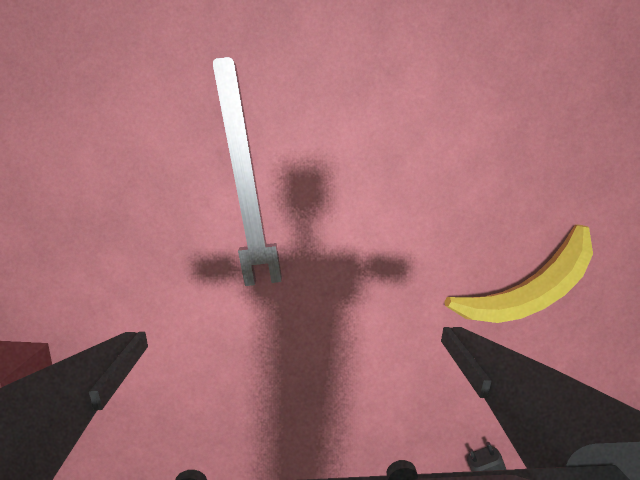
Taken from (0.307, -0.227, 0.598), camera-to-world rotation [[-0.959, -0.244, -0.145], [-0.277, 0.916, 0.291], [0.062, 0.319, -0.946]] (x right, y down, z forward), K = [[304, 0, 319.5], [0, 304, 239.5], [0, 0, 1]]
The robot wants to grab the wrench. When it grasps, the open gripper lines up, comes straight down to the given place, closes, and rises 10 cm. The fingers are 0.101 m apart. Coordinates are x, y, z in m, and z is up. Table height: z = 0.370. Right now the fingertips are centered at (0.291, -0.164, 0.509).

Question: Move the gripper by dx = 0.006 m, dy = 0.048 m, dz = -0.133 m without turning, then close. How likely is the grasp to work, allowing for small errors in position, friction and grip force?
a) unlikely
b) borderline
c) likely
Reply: b

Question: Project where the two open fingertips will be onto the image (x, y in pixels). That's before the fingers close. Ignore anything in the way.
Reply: (212, 282) and (339, 281)

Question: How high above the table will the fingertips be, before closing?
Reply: 0.006 m

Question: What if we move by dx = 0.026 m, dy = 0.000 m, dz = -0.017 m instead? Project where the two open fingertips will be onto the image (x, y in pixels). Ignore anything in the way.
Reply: (97, 296) and (363, 294)

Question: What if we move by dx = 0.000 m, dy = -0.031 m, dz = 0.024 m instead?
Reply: (112, 292) and (533, 289)
